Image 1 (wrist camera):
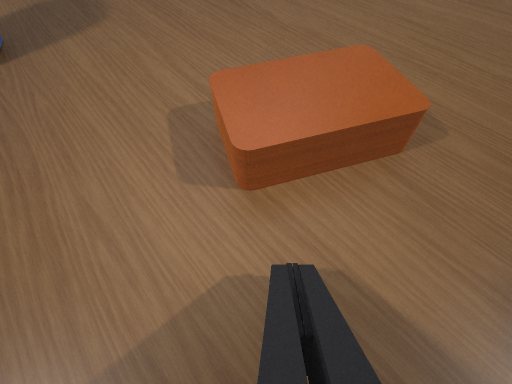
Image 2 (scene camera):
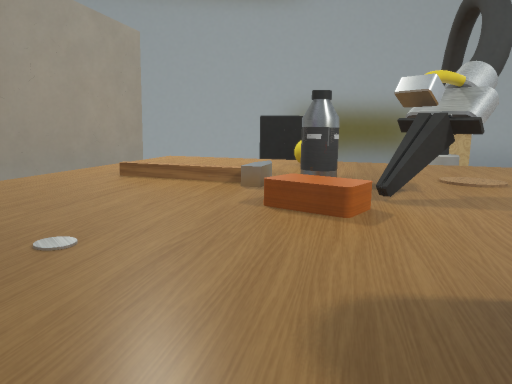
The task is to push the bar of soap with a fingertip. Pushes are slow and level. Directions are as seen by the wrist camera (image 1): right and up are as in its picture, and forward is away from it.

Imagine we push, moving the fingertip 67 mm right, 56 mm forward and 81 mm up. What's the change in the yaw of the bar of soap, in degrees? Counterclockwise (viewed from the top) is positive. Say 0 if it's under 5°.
25
